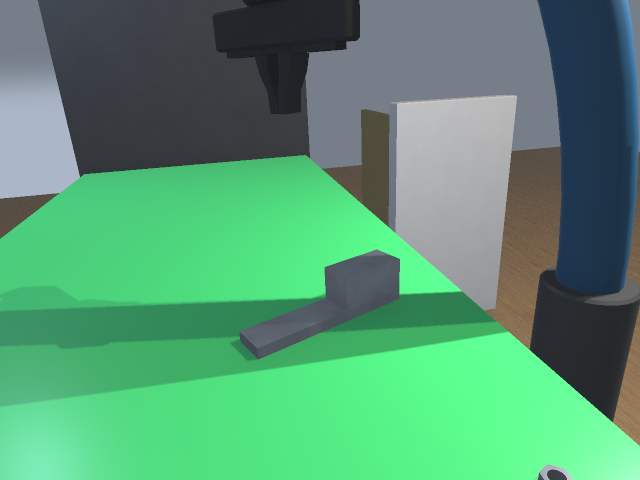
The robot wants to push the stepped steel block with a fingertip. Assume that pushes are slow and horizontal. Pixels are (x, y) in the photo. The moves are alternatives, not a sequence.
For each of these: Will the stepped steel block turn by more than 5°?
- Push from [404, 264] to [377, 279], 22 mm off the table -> No
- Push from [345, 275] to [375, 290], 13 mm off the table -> Yes
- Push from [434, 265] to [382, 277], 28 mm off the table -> No
